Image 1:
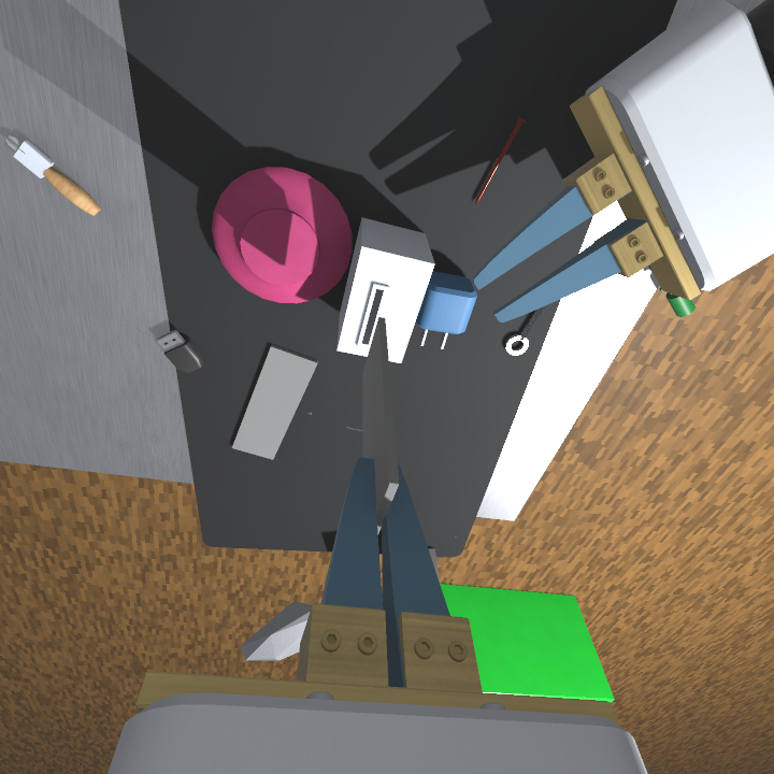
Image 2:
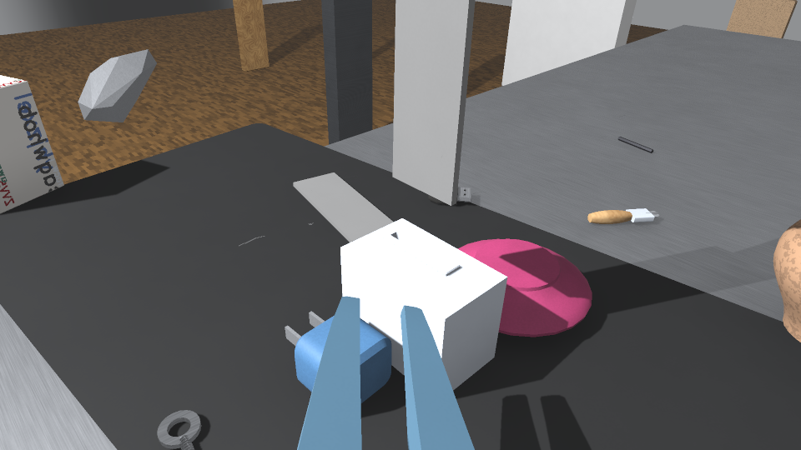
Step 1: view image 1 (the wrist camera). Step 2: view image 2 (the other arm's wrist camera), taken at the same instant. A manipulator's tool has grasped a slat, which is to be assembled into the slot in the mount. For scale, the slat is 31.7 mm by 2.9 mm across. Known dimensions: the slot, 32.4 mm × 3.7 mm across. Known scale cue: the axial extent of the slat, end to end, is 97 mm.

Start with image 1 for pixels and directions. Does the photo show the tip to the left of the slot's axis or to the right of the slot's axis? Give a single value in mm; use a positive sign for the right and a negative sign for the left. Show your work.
Tip at (373,346), slot at (372,317)
Gap along the axis ≈ 27.9 mm
Pushed straight in, it lands at (372,317)
Its miss has a component of 0.0 px to the left
Scale that way ≈ 1.94 px/mm
Offset = 0.0 / 1.94 = 0.0 mm
So: 0.0
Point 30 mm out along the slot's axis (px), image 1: (373,349)
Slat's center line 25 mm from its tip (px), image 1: (374,377)
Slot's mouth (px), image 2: (419,249)
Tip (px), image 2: (423,189)
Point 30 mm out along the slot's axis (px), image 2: (423,185)
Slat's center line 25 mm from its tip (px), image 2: (426,129)
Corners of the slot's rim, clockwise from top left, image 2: (390,234), (396,231), (452,264), (445,268)
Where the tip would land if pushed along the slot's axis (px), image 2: (419,249)
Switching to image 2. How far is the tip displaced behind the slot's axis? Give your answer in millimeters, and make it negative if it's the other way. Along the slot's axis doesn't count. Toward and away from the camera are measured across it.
0.0
